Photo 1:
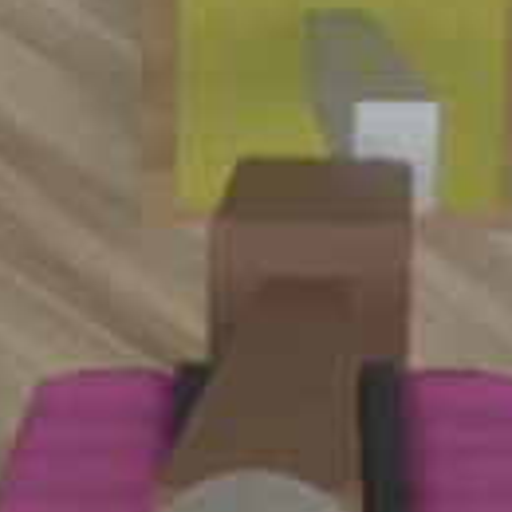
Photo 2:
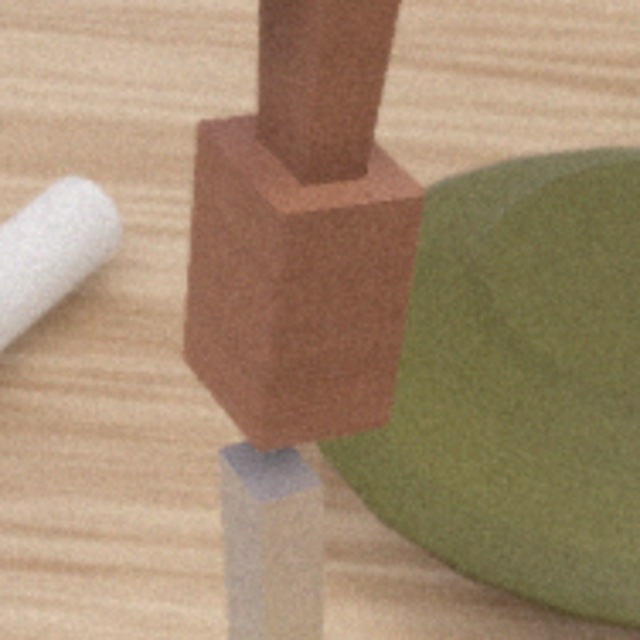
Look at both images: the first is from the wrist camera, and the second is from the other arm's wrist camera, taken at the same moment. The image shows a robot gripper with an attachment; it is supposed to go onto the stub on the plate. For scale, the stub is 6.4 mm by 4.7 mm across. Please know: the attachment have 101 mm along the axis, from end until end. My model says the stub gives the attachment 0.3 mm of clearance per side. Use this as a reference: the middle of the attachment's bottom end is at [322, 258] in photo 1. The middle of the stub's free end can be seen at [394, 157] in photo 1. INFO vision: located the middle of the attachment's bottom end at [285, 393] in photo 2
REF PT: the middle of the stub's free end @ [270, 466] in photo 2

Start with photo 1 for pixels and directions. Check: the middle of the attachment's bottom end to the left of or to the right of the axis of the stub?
left
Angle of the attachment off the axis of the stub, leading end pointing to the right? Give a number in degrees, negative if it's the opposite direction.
7.1
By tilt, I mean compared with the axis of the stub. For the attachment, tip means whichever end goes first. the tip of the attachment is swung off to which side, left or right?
right
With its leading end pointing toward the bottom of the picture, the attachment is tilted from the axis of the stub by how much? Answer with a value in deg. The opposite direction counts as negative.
0.0
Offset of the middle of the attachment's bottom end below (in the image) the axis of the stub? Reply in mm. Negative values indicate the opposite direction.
5.8
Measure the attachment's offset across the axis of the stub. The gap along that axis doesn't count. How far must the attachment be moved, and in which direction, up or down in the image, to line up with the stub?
5.8 mm up
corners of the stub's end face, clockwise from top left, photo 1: [356, 101], [437, 103], [432, 212], [352, 211]
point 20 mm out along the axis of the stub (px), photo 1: [439, 238]
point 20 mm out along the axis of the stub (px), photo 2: [262, 191]
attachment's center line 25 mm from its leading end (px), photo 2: [324, 29]
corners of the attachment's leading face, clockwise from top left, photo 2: [178, 358], [310, 335], [393, 428], [257, 456]
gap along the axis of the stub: 0.7 mm
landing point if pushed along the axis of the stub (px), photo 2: [285, 401]
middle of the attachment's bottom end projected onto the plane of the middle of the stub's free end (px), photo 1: [321, 255]
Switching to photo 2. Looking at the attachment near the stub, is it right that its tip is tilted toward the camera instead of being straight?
Yes
